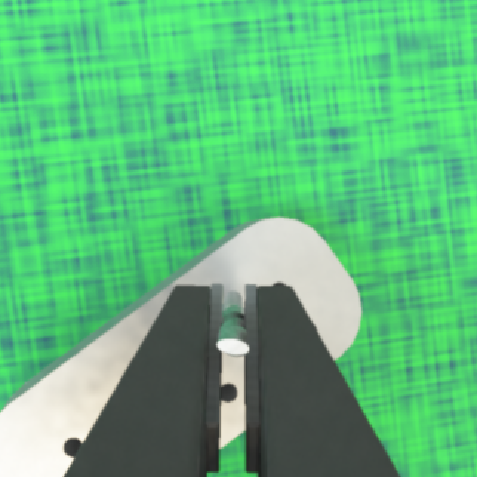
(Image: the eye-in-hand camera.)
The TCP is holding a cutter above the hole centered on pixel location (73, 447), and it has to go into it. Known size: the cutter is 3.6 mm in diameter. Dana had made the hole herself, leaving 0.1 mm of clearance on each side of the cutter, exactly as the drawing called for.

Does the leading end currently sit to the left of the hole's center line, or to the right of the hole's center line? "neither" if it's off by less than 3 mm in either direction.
Right

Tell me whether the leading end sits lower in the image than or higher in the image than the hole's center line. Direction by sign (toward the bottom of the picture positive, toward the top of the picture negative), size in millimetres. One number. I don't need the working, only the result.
-27

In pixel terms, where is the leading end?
(233, 300)

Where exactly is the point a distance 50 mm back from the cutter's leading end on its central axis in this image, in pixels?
(233, 334)

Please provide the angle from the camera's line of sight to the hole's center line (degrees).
16 degrees

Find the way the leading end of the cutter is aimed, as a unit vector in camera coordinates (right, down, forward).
[-0.02, -0.06, 1.00]

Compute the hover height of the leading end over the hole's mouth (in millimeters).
3 mm

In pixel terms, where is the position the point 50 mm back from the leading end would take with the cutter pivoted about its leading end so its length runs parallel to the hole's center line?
(287, 335)

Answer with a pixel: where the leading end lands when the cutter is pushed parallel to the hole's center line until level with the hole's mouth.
(231, 299)
